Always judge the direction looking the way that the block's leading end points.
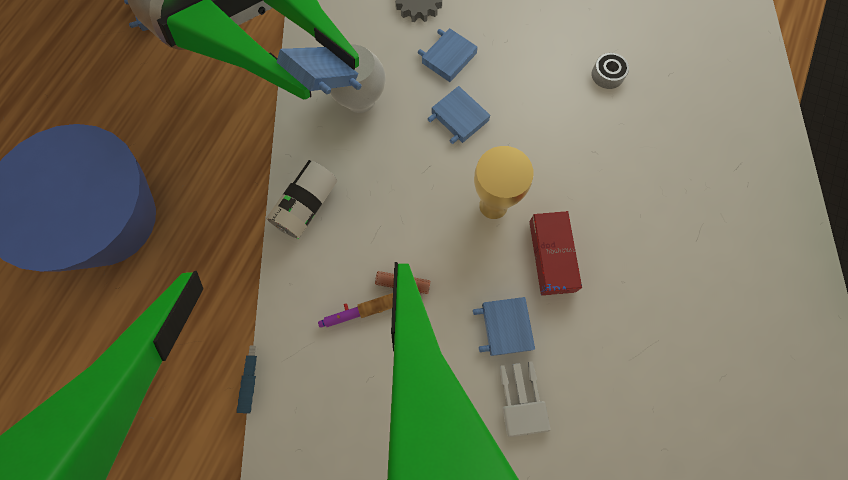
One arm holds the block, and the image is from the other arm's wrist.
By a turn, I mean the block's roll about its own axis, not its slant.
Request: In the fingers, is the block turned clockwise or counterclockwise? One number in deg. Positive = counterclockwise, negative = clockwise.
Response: 28
